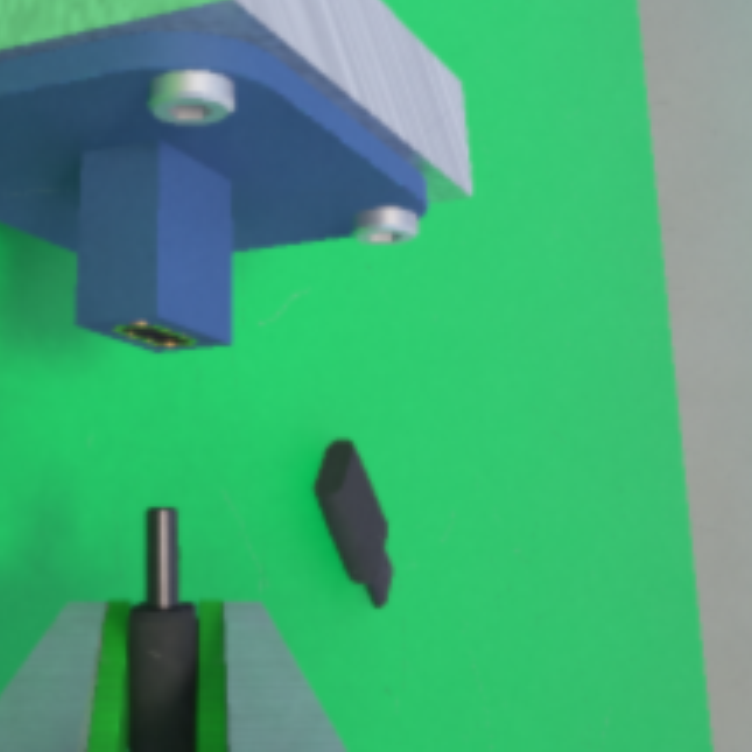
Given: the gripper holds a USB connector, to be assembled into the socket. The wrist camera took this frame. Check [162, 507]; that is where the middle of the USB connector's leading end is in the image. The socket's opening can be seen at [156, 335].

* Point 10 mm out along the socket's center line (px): [154, 461]
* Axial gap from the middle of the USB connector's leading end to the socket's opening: 13.5 mm
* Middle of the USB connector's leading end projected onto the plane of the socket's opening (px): [164, 333]

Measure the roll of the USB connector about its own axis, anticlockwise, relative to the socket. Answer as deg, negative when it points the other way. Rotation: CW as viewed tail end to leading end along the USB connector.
-28

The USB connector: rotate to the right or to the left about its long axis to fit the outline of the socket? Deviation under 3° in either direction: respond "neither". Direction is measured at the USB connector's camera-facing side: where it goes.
Left

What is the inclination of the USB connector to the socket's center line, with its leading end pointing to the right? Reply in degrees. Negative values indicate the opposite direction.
-1
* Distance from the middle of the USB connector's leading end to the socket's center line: 1.2 mm
